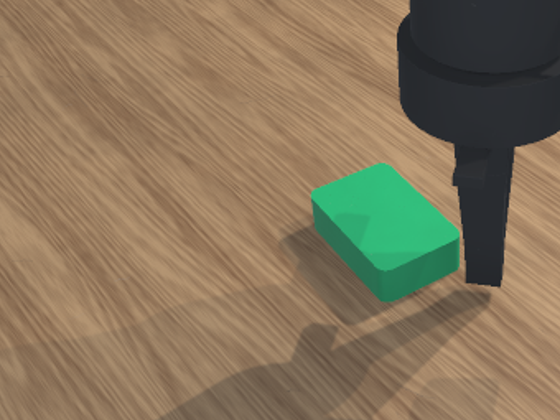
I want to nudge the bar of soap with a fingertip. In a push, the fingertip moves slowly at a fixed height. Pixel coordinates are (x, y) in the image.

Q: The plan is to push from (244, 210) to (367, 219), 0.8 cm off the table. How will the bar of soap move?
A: It slides, and turns clockwise by about 15° (seen from above).

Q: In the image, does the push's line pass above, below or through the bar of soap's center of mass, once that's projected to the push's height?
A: Above it

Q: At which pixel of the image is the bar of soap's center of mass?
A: (384, 229)

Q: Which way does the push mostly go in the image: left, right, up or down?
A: right
